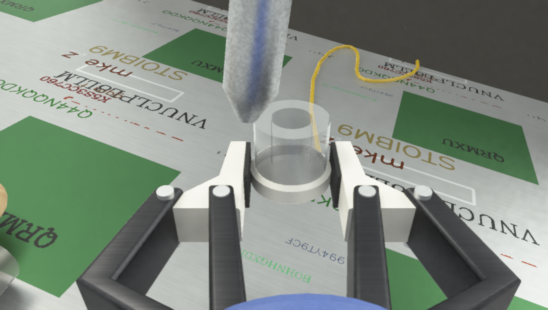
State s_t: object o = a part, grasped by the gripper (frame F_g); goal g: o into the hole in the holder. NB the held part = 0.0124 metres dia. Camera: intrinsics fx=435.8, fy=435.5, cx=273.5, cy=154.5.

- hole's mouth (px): (291, 118)
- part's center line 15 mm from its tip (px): (254, 56)
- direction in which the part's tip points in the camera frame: [-0.13, 0.86, 0.50]
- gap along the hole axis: 15.2 mm
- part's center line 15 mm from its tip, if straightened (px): (244, 57)
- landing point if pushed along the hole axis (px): (249, 171)
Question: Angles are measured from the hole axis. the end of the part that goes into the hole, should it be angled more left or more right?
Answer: right
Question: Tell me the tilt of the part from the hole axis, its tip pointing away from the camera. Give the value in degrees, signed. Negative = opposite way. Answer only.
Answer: -4.9
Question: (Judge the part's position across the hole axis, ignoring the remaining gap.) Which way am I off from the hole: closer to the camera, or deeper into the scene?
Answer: Closer to the camera.
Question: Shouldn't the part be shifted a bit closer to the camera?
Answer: No
